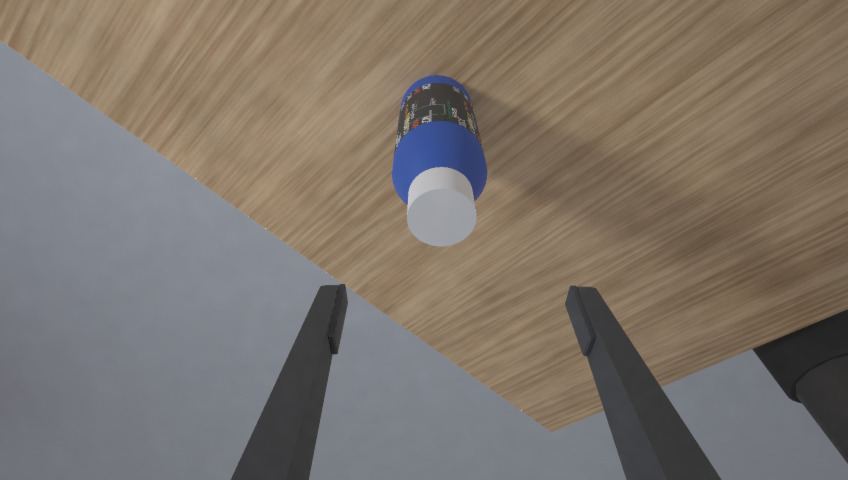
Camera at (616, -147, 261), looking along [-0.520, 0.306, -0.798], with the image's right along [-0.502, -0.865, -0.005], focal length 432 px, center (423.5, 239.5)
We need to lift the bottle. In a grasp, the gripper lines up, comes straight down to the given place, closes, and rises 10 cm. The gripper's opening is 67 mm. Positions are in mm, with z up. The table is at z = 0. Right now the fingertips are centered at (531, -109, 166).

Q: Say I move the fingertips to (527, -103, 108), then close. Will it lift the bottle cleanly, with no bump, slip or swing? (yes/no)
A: yes

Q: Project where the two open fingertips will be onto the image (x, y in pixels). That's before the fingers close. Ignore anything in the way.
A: (361, 206) and (521, 207)

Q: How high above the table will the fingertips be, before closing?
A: 108 mm

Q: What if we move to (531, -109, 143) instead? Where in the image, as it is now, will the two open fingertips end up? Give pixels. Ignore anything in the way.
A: (356, 248) and (550, 249)

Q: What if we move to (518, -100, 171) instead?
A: (346, 342) and (558, 343)

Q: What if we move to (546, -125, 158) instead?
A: (366, 220) and (597, 221)

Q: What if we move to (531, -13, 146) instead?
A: (163, 343) and (327, 344)
